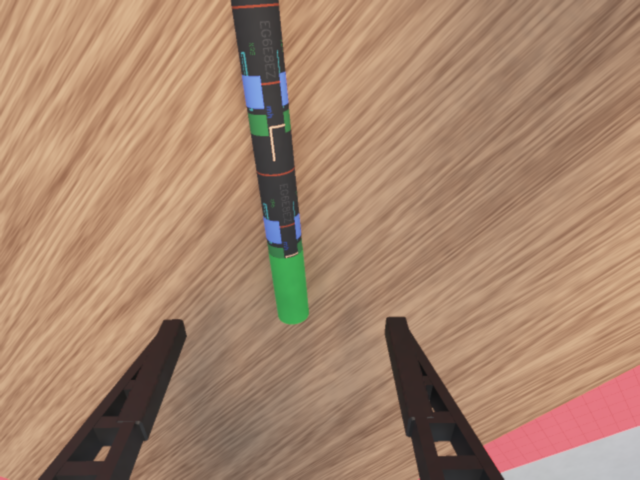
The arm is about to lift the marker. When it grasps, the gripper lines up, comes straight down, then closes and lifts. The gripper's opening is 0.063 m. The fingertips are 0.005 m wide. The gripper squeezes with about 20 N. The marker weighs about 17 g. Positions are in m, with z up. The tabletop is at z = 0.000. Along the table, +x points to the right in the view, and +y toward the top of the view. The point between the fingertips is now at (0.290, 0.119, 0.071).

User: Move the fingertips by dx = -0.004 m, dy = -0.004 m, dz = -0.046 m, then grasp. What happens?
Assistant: The fingers miss it, and close on air.

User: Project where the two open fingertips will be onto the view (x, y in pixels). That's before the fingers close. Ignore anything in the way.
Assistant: (207, 256) and (357, 254)

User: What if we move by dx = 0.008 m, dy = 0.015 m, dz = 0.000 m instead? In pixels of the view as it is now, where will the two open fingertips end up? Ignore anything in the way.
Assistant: (204, 289) and (417, 286)

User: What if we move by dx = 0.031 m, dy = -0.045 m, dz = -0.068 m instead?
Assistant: (297, 297) and (417, 296)
